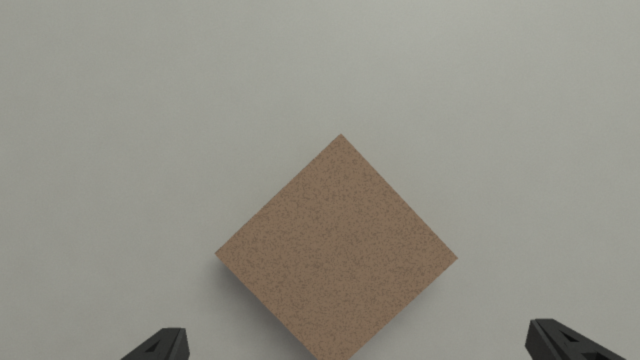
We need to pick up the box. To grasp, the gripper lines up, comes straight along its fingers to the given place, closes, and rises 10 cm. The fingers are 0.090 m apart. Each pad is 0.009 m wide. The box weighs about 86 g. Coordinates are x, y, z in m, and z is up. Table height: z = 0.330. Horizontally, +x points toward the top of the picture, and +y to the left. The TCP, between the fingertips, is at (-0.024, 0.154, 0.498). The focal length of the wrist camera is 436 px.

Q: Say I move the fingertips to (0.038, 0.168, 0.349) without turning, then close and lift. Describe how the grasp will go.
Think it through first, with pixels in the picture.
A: Open fingertips: (234, 131) and (385, 128)
Their height above the table: 0.019 m
Way in: clear.
The fingers overlap it by 0.019 m from their tips.
They meet a corner or a slope.
That's too steep for friction to hold.
Answer: It slips out as the fingers close.

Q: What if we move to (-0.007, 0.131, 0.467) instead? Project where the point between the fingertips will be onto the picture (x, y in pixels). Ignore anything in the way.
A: (417, 246)

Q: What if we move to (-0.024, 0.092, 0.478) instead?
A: (549, 309)

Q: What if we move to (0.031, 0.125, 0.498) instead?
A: (470, 125)

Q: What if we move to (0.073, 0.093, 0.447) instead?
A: (511, 20)

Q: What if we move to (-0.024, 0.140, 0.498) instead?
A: (409, 336)

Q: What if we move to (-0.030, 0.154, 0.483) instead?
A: (353, 333)

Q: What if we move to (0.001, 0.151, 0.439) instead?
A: (350, 211)
